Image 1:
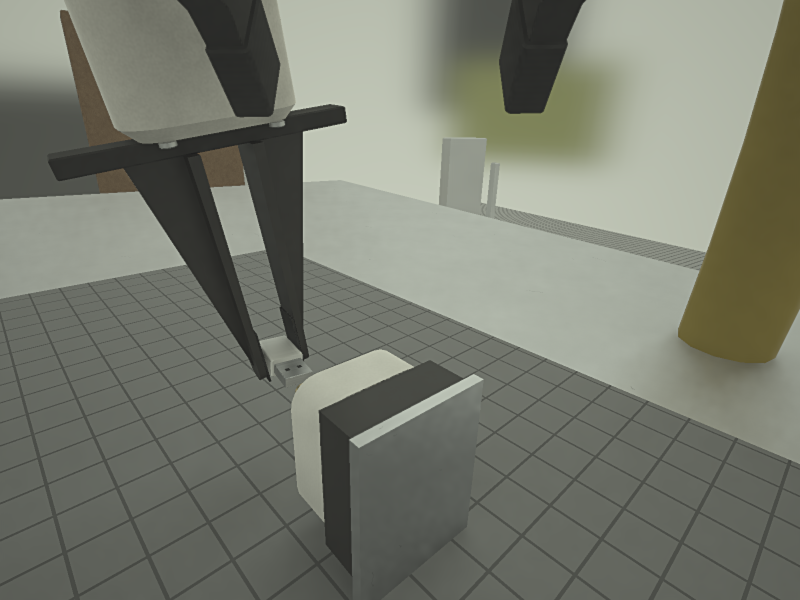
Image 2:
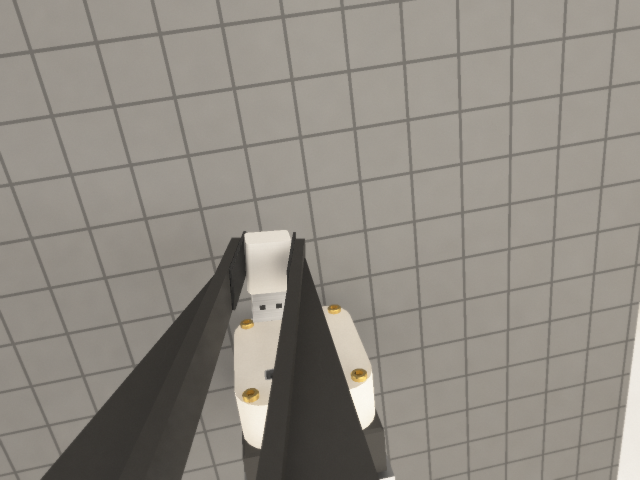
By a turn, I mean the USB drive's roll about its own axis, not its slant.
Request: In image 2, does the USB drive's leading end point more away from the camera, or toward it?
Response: away

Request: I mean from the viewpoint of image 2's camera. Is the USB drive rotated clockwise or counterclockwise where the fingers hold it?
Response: counterclockwise

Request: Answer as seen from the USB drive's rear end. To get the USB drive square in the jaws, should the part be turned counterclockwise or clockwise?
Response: clockwise
